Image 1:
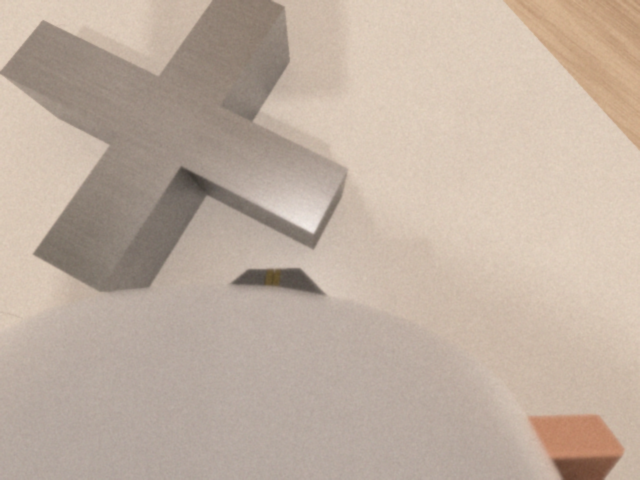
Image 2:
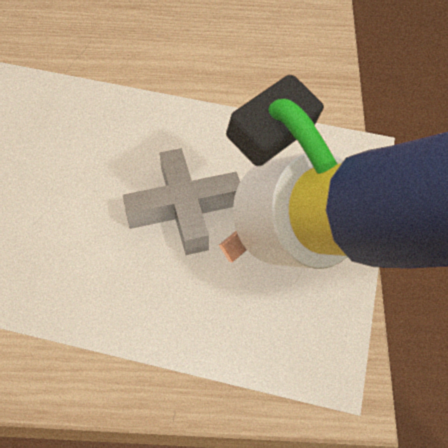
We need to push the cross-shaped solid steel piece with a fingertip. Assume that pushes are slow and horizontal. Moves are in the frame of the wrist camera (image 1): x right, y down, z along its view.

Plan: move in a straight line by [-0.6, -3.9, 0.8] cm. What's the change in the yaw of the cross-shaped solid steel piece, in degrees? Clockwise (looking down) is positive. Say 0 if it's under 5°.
-26

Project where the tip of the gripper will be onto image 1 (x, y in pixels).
[259, 141]

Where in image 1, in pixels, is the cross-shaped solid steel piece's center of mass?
[184, 140]

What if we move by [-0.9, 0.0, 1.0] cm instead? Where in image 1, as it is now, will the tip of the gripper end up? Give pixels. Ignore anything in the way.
[248, 280]

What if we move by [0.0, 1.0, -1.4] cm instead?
[267, 334]

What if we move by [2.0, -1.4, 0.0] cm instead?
[353, 229]

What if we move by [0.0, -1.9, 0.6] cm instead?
[278, 211]

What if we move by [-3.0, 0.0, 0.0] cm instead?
[159, 282]
